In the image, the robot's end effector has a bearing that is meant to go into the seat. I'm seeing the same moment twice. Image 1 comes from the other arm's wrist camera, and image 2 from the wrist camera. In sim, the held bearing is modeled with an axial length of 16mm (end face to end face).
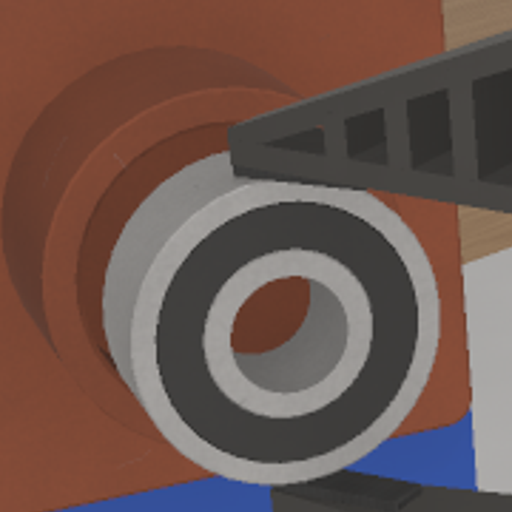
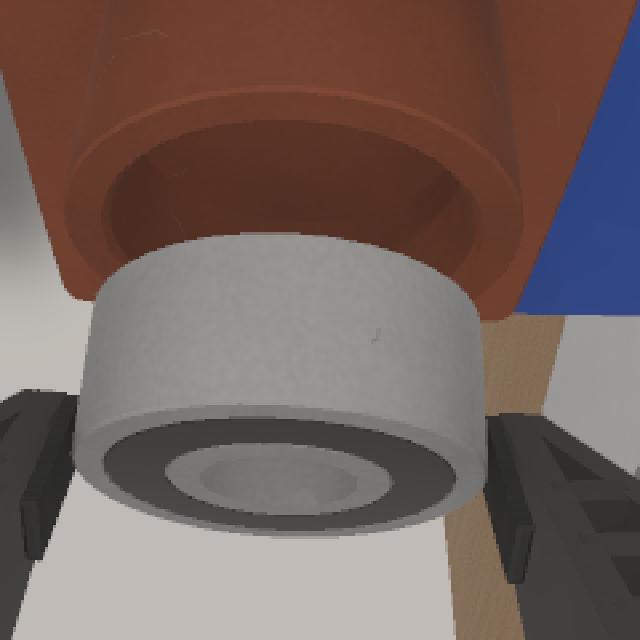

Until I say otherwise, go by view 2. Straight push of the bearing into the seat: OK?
Yes. It's lined up and straight, so slide it straight in.
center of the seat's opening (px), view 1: (230, 275)
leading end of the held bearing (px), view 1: (254, 298)
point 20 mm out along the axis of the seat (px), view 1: (273, 318)
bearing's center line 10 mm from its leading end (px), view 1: (276, 321)
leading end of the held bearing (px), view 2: (286, 336)
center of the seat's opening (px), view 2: (291, 240)
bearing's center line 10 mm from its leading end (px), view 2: (281, 427)
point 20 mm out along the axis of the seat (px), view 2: (283, 413)
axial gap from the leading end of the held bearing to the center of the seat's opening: 11.5 mm
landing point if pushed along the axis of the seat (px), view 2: (290, 240)
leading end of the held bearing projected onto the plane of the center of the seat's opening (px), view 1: (230, 274)
